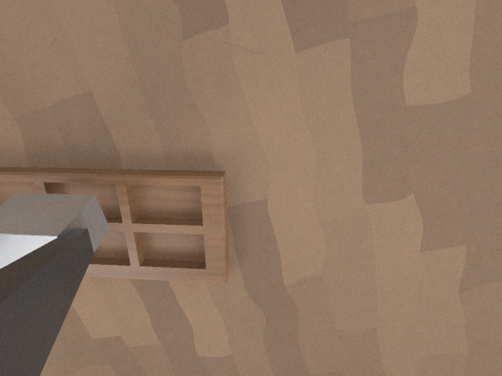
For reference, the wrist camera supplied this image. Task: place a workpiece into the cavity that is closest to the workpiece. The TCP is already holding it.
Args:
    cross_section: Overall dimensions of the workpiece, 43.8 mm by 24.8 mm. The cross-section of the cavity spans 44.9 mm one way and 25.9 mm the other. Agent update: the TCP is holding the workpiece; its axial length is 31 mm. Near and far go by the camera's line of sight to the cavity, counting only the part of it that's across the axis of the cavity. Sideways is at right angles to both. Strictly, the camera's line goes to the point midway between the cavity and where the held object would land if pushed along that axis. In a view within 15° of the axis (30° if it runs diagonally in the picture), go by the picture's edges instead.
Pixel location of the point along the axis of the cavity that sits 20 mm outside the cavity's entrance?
(59, 217)

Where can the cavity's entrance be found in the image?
(83, 203)

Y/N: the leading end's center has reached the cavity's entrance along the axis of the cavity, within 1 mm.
no

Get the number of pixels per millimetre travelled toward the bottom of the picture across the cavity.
1.7

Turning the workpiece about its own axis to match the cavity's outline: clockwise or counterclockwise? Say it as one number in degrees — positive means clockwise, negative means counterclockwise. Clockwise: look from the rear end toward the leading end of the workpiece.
0.0

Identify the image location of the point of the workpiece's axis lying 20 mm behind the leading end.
(40, 237)

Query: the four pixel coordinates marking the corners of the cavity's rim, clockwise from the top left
(43, 182), (115, 183), (122, 223), (54, 220)

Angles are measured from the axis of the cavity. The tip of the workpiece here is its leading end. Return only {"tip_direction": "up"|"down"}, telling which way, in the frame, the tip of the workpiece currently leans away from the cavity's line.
{"tip_direction": "up"}

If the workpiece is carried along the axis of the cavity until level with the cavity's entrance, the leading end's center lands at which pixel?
(83, 201)

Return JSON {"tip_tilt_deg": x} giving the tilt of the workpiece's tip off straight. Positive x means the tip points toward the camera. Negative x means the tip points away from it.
{"tip_tilt_deg": 7.9}

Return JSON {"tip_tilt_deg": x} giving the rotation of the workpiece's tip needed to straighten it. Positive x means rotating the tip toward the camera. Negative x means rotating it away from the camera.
{"tip_tilt_deg": -7.9}

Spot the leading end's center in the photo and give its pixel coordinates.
(66, 211)

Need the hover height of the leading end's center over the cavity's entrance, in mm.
15

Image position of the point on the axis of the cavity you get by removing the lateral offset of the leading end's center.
(66, 213)
